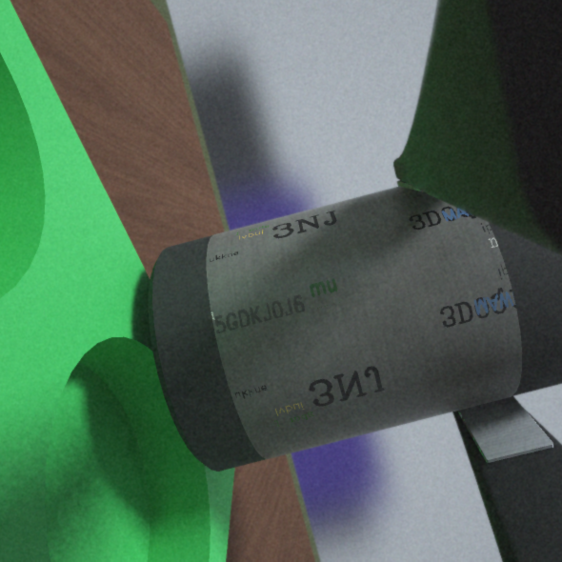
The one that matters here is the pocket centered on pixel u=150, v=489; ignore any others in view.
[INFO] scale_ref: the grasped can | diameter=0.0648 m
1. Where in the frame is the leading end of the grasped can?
[194, 356]

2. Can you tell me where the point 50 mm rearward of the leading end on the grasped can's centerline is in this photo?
[361, 313]

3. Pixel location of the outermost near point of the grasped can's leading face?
[153, 353]

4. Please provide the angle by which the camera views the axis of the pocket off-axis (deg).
64°

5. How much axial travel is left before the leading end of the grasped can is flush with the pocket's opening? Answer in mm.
3.7 mm

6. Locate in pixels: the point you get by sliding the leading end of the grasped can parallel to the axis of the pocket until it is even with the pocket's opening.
[182, 359]

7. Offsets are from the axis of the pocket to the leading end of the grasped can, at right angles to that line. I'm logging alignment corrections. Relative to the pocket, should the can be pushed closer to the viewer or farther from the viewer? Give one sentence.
It should be pushed closer to the viewer.

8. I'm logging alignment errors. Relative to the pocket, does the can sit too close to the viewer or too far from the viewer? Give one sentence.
It sits too far from the viewer.

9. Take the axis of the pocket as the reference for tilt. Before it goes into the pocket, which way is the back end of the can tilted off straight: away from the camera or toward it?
The back end is tilted 3° away from the camera.

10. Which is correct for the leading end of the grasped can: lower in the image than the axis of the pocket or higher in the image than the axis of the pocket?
Higher

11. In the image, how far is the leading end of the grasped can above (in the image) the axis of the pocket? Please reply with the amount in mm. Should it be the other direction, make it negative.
28.5
